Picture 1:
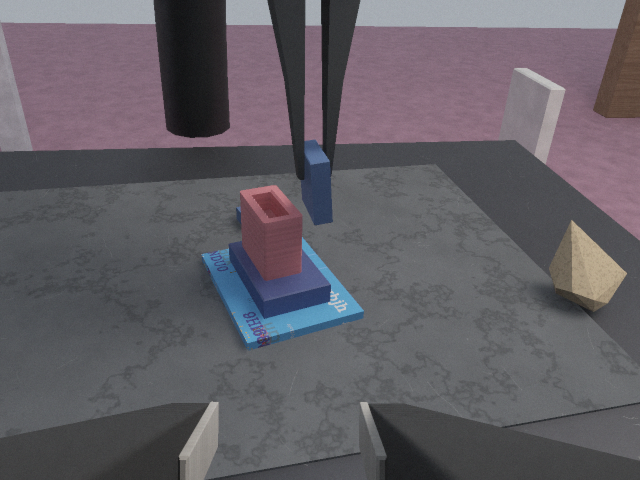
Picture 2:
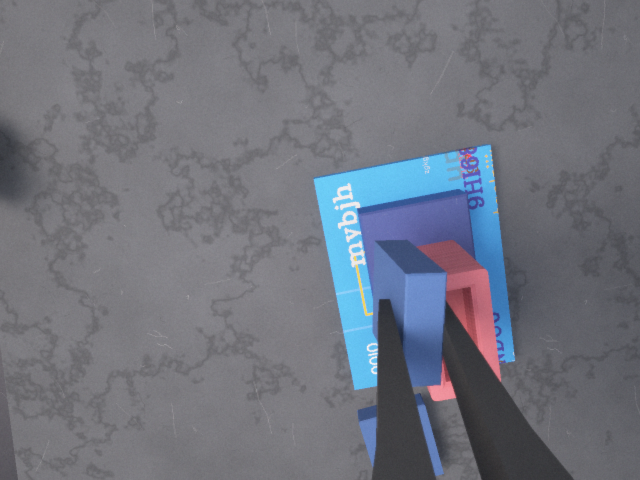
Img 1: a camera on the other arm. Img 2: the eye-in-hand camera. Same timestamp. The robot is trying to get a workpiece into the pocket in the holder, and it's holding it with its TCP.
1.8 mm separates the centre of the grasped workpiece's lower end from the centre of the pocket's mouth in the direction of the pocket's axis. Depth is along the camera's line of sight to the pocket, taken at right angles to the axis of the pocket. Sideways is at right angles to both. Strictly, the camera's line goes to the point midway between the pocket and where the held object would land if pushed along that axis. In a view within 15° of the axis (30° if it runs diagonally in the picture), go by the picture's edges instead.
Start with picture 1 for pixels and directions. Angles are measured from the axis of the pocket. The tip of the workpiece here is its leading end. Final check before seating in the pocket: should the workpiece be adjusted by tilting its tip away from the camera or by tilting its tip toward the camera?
It should be adjusted by tilting its tip 2° toward the camera.
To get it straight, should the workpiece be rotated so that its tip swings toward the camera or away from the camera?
Toward the camera
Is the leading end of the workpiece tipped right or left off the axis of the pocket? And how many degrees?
Right, 5 degrees
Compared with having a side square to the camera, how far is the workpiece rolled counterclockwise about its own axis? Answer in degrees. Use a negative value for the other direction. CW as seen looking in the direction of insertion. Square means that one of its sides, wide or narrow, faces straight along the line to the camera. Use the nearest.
12
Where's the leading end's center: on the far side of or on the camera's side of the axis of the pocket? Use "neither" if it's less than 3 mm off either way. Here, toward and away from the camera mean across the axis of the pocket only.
Camera's side
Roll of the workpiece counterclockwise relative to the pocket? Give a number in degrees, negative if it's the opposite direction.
-11
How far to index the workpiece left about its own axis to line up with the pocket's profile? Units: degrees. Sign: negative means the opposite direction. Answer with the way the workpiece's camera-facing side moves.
-11
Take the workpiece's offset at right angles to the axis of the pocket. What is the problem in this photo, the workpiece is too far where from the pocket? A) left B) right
B
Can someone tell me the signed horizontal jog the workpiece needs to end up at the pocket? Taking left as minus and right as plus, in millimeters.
-26.8 mm
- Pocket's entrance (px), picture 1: (270, 203)
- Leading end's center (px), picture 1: (317, 211)
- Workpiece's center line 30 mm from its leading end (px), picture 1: (313, 162)
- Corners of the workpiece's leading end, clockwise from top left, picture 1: (303, 200), (318, 198), (331, 222), (315, 225)
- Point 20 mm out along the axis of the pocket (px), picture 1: (269, 171)
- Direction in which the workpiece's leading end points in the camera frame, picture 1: [0.05, 0.83, 0.55]
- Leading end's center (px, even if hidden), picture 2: (389, 286)
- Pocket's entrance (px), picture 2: (458, 337)
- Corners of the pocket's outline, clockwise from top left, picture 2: (433, 295), (471, 287), (483, 377), (446, 383)
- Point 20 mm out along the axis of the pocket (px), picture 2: (477, 365)
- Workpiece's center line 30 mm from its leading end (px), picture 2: (416, 321)
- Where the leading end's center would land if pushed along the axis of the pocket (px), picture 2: (388, 284)
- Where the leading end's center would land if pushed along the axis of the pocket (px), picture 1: (316, 214)
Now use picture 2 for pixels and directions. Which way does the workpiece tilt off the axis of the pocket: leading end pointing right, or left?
Left
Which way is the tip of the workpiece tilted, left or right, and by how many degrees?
Left, 5 degrees
